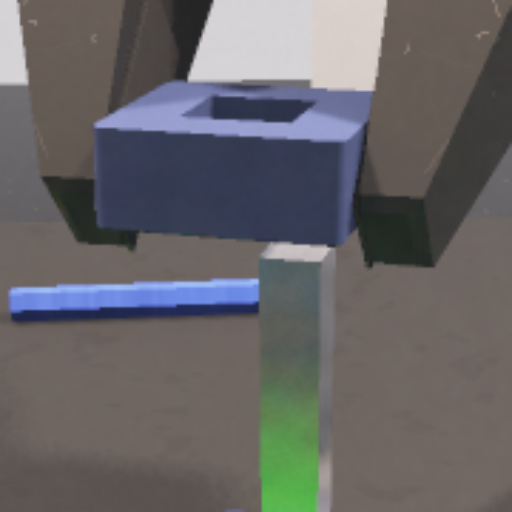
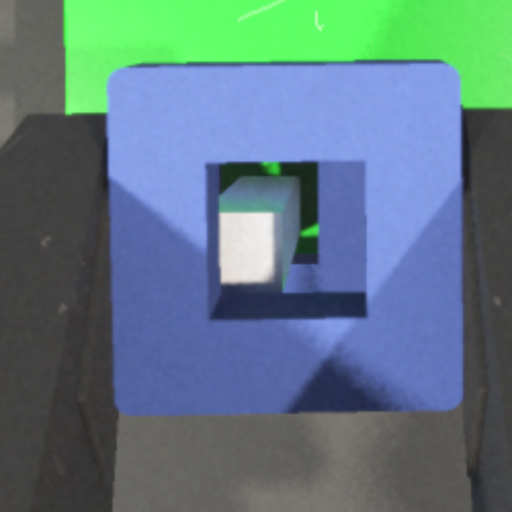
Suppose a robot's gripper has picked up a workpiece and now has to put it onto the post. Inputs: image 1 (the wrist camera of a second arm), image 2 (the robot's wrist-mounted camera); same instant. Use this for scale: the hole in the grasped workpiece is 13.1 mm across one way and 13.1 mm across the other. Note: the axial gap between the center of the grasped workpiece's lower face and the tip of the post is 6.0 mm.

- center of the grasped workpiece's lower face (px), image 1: x=248, y=207
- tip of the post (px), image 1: x=297, y=249
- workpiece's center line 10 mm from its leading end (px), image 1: x=249, y=120
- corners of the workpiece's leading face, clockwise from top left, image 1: x=93, y=229, x=170, y=172, x=391, y=186, x=341, y=248
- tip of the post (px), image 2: x=241, y=253
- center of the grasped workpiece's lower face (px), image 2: x=292, y=220
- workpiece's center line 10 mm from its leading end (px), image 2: x=287, y=238
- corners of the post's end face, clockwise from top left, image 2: x=200, y=213, x=281, y=212, x=282, y=294, x=200, y=295
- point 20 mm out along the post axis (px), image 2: x=223, y=283
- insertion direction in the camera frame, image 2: [-0.03, -0.01, 1.00]
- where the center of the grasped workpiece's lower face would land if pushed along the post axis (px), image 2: x=294, y=214
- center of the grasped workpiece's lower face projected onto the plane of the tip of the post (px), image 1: x=249, y=256

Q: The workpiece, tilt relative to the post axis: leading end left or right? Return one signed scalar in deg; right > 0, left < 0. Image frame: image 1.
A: -1

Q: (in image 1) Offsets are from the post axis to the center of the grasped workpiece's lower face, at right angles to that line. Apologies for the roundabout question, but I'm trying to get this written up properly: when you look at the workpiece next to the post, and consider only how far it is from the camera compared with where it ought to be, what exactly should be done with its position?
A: Move it farther from the camera

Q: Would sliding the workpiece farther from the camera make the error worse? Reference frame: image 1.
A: No

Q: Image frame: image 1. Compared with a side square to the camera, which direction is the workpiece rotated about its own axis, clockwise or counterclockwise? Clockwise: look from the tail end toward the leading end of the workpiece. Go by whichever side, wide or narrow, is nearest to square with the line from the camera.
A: clockwise

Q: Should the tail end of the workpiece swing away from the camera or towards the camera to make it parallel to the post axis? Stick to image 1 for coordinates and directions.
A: towards

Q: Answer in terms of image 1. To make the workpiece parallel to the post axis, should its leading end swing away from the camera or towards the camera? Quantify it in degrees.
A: 3° away

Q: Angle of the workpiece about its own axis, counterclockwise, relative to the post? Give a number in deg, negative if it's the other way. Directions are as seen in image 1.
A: +1

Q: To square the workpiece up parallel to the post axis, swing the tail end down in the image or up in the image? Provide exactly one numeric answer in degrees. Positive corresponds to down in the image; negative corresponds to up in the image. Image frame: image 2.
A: -3

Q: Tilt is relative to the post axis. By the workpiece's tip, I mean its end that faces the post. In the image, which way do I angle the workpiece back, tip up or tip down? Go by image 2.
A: Tip down

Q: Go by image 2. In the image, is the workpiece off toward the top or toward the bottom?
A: Top

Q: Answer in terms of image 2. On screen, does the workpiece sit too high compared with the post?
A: Yes
